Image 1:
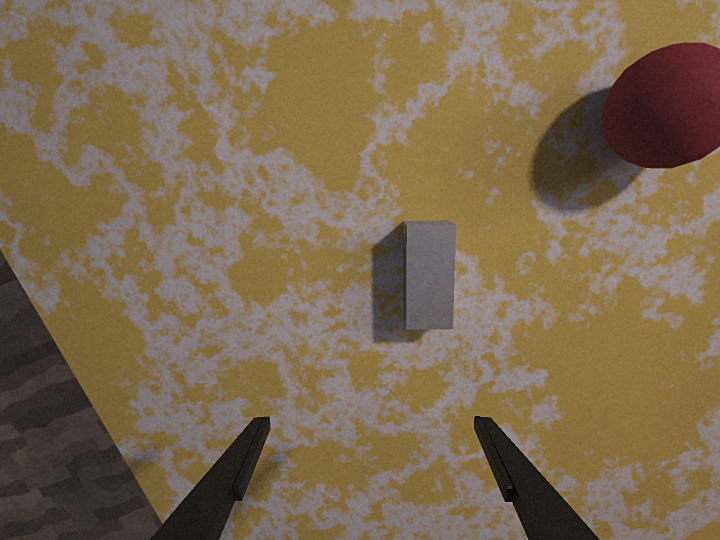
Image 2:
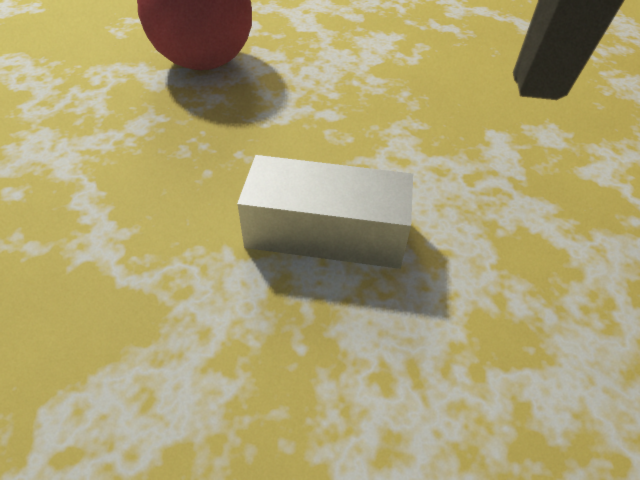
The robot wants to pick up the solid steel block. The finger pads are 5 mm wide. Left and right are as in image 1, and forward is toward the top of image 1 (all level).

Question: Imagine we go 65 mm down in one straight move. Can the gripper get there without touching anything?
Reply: Yes.
